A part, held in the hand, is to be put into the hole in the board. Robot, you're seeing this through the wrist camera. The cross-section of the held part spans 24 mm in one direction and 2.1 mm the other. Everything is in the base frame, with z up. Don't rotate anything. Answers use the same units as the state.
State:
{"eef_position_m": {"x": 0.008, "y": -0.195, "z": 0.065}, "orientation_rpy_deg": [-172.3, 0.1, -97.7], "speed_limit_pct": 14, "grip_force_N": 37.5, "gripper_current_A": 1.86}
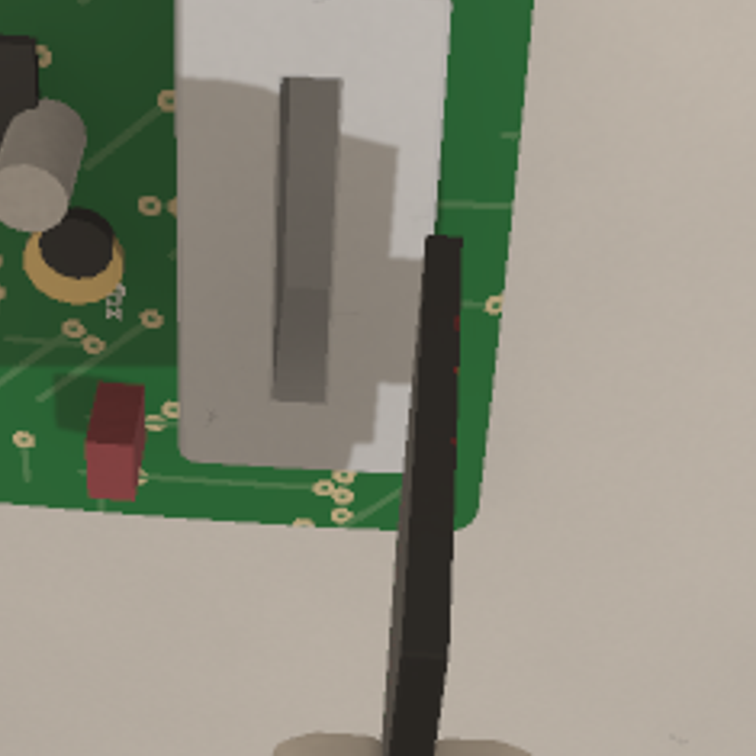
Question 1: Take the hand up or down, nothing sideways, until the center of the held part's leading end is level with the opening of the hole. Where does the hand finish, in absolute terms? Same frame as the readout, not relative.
{"x": 0.008, "y": -0.195, "z": 0.057}
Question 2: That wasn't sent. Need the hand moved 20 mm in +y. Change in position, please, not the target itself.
{"x": 0.000, "y": 0.020, "z": 0.000}
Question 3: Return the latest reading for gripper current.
1.86 A
